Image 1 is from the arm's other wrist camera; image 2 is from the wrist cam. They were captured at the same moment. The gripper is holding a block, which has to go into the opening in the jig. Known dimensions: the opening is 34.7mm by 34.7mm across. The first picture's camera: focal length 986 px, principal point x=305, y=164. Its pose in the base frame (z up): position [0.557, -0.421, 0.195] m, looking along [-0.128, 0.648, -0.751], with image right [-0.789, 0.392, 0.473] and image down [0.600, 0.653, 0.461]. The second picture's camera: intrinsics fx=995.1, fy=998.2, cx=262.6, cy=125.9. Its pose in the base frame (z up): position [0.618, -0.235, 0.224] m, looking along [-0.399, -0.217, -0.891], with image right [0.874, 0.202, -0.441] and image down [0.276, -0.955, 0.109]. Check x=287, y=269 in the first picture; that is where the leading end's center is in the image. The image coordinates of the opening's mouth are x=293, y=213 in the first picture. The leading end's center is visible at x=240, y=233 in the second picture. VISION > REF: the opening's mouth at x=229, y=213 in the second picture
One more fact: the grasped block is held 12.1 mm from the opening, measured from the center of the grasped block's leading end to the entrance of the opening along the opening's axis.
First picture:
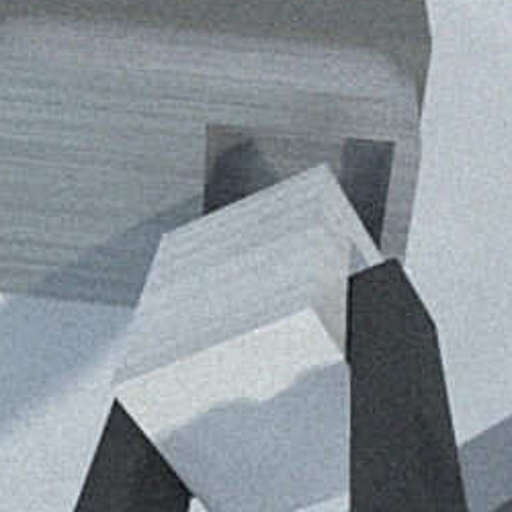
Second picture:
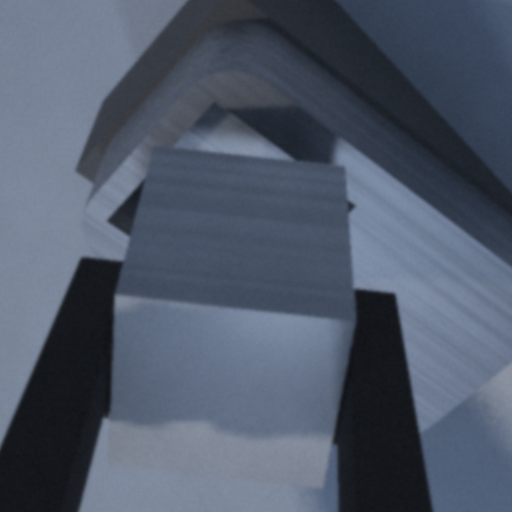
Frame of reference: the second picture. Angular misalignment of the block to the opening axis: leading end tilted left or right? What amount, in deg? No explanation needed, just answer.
0°
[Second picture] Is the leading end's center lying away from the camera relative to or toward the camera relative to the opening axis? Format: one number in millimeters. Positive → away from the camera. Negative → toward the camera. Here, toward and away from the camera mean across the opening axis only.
-4
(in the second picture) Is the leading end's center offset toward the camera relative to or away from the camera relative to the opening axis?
toward
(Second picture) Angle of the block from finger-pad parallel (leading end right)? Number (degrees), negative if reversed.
-1
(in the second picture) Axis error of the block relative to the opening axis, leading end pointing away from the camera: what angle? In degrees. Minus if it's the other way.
0
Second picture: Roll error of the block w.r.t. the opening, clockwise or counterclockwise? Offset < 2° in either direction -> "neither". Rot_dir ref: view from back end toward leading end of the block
counterclockwise
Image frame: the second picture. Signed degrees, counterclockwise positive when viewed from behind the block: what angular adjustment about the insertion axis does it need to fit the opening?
-33
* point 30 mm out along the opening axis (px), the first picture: x=281, y=308
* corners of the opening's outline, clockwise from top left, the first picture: x=206, y=122, x=395, y=141, x=373, y=295, x=200, y=277
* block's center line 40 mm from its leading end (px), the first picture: x=265, y=425
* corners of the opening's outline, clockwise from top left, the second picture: x=214, y=101, x=356, y=206, x=243, y=313, x=105, y=221
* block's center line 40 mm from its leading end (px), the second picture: x=225, y=392
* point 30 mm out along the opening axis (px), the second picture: x=217, y=313
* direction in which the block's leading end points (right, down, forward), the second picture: [0.03, -0.48, 0.88]
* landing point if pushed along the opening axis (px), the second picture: x=244, y=197
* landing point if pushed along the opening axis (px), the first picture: x=292, y=233
